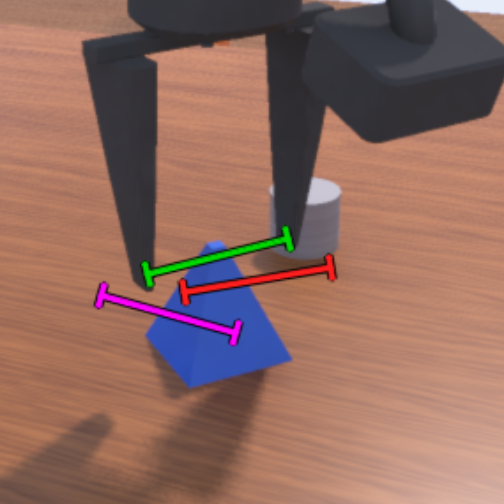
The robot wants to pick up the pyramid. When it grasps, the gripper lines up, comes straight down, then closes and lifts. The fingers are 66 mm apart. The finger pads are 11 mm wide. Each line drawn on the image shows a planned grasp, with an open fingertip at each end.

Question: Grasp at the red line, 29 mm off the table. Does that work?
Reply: Yes
